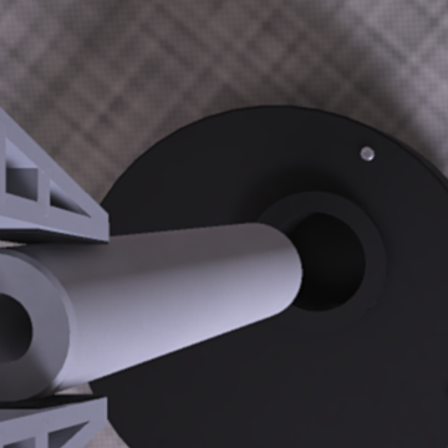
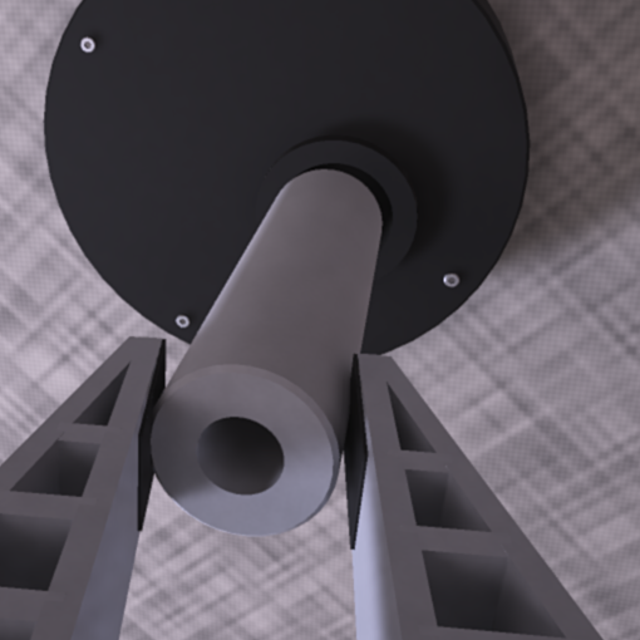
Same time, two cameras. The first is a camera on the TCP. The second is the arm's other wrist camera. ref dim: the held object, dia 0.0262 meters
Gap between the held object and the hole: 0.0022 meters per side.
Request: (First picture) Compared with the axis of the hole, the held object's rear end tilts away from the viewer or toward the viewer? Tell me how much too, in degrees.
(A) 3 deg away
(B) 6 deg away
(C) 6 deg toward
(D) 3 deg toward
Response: B

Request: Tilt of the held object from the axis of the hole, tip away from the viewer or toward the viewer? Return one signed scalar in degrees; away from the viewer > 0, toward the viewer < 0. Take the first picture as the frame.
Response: -6

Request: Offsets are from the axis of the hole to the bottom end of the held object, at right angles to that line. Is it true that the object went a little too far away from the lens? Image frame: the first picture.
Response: Yes

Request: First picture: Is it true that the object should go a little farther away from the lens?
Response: No
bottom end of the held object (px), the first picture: (255, 270)
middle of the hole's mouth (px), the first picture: (315, 262)
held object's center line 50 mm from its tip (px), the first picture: (161, 291)
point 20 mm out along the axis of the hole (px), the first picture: (298, 267)
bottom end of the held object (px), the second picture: (325, 223)
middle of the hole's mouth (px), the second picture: (335, 216)
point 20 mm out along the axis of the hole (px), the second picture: (326, 249)
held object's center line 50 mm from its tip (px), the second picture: (295, 305)
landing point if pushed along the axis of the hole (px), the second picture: (337, 182)
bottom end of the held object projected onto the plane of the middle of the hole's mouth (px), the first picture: (283, 262)
